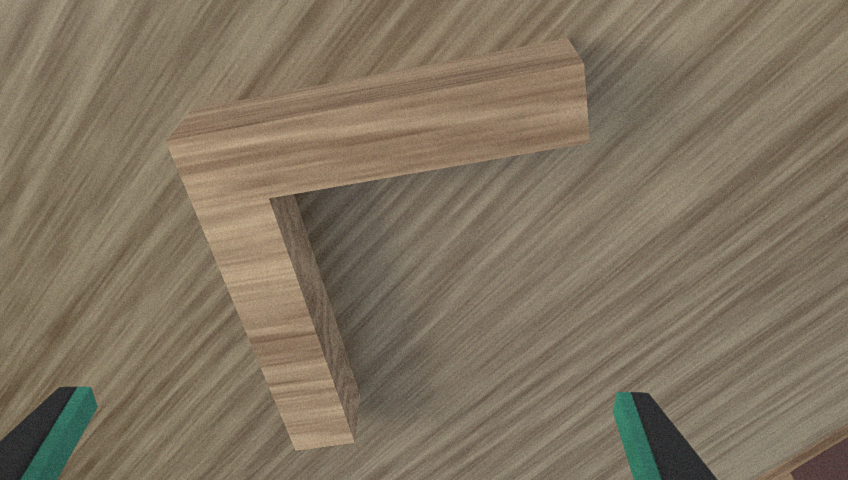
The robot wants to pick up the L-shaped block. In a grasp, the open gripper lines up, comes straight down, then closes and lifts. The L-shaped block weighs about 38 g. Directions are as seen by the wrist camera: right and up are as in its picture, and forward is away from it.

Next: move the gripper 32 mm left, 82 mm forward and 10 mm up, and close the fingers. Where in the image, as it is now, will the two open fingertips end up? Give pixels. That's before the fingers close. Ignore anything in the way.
(121, 291) and (412, 294)

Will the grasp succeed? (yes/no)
yes
